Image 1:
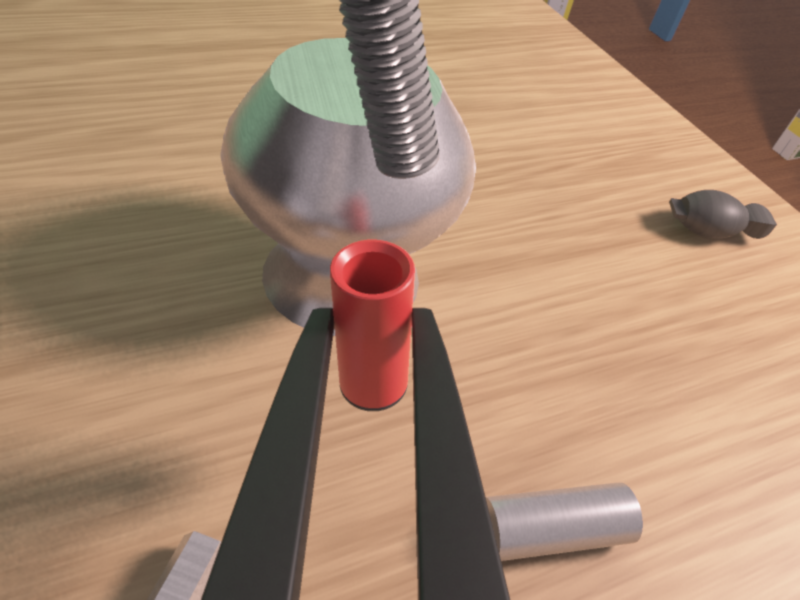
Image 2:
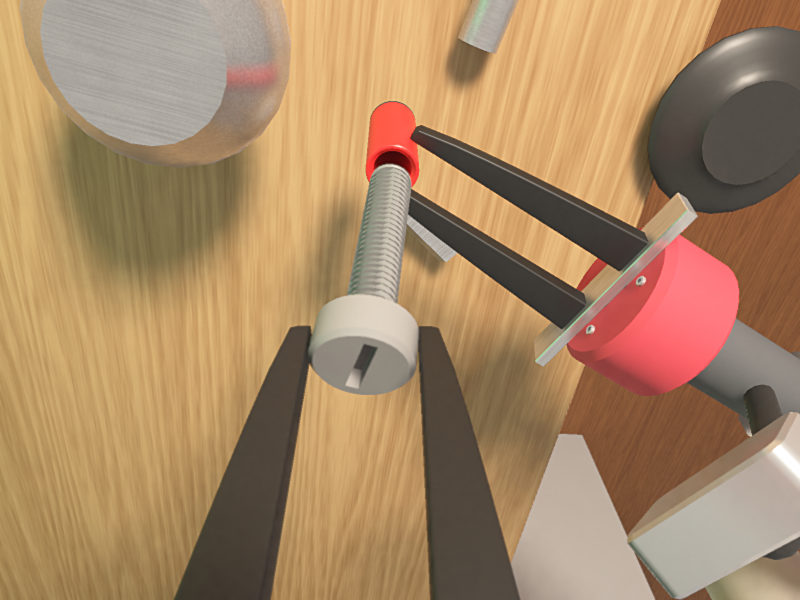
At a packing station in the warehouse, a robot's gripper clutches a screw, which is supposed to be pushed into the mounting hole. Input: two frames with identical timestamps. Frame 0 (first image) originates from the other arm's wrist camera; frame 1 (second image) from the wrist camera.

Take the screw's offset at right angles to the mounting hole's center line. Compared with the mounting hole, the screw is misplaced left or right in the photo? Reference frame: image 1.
Right
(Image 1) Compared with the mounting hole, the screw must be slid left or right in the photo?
Left
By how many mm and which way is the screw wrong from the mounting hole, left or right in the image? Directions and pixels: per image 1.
9 mm right
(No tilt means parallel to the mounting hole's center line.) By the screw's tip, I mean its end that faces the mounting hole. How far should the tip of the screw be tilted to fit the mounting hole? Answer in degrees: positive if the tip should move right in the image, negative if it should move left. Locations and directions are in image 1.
-11°
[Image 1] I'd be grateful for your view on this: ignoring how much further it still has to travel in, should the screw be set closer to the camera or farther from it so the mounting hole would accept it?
closer
